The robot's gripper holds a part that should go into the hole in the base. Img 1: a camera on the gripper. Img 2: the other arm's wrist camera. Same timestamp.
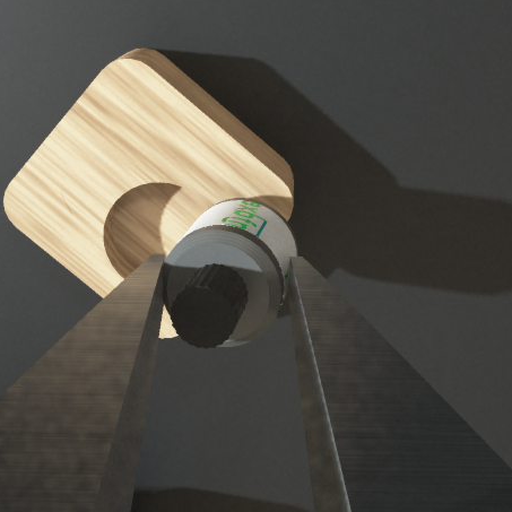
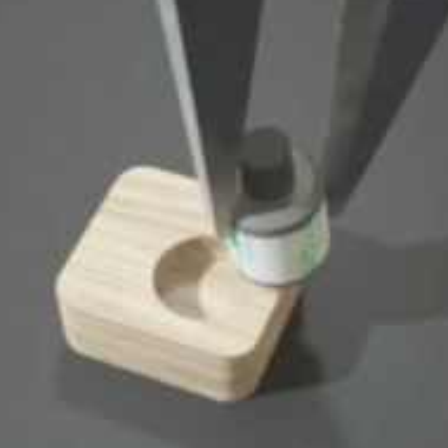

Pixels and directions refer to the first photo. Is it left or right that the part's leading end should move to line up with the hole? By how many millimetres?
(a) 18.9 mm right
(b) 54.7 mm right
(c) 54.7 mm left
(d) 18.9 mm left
d
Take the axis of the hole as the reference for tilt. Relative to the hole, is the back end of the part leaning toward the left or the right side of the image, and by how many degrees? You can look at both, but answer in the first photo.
Toward the left side, 8 degrees
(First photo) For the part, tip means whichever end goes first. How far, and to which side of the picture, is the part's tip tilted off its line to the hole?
8° to the right
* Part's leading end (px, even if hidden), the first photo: (245, 248)
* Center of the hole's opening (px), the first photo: (160, 238)
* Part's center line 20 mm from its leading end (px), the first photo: (225, 279)
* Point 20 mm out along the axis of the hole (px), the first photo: (145, 269)
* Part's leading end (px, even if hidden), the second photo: (280, 252)
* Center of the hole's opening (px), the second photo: (205, 277)
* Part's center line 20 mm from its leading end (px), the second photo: (272, 201)
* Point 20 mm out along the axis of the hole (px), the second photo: (203, 225)
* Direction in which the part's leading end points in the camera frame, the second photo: [0.19, 0.51, 0.84]
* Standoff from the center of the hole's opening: 2.8 mm
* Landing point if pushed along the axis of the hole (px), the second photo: (280, 259)
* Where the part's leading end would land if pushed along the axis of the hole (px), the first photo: (246, 243)
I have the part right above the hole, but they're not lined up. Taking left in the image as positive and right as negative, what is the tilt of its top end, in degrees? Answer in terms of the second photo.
8°
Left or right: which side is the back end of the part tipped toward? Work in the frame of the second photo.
Left
